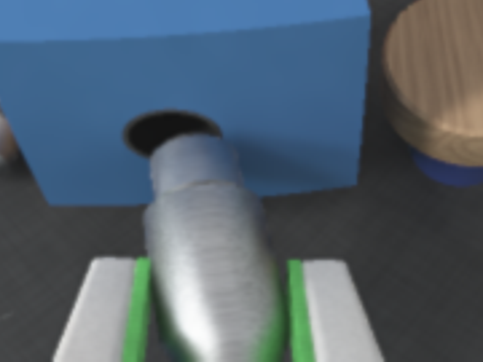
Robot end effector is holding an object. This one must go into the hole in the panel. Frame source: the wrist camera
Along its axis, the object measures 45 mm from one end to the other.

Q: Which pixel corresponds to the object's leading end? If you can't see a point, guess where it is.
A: (192,149)

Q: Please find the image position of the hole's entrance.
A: (172,137)

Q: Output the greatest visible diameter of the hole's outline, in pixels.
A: 89

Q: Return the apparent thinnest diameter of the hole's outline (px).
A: 47

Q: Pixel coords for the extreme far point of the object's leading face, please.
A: (192,165)

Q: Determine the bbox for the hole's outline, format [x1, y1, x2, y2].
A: [127, 112, 216, 159]

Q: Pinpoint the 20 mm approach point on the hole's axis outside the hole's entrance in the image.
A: (173,234)

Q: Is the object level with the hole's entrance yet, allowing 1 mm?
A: Yes

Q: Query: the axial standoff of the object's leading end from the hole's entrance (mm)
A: 1

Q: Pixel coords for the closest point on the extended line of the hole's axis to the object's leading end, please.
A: (172,140)

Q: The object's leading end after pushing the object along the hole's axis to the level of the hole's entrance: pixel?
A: (191,146)

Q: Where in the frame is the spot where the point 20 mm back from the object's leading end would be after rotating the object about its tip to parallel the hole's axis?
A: (195,245)

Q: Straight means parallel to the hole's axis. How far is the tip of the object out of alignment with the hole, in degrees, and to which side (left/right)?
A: 6 degrees, left

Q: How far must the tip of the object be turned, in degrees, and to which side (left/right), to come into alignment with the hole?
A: 6 degrees, right

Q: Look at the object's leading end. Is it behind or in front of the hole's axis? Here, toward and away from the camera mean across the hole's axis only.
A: Behind

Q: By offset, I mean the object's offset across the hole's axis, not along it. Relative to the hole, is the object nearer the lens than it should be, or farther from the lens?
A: Farther

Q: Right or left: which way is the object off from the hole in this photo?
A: It's off to the right.

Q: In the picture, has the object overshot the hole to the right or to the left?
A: It has overshot to the right.
